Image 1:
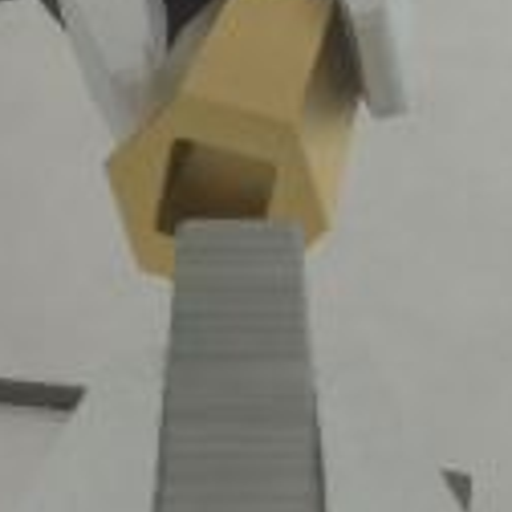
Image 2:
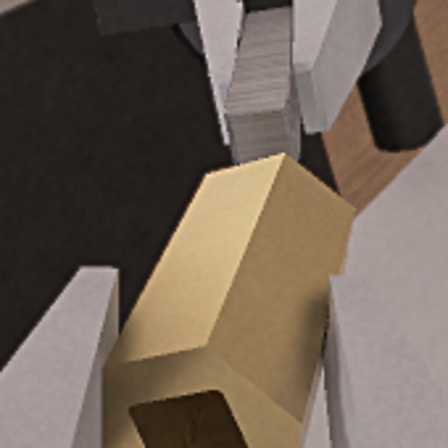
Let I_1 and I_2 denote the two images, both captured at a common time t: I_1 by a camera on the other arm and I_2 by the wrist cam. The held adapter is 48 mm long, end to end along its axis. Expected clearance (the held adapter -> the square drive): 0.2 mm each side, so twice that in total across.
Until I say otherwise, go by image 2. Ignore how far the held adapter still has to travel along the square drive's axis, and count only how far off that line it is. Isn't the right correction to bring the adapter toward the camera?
Yes

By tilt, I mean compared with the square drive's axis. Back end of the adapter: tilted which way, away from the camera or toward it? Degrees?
Away from the camera, 3°

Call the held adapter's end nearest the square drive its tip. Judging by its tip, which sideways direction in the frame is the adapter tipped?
Right

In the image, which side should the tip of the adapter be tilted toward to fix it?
Left

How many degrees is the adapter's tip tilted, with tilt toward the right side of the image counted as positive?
9°

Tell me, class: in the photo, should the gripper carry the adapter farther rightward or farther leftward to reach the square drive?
It should carry it farther leftward.

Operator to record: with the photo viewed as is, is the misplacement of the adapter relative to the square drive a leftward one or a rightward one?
Rightward

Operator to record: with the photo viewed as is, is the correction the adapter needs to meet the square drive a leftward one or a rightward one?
Leftward

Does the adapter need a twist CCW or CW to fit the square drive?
It needs a 12° twist CW.
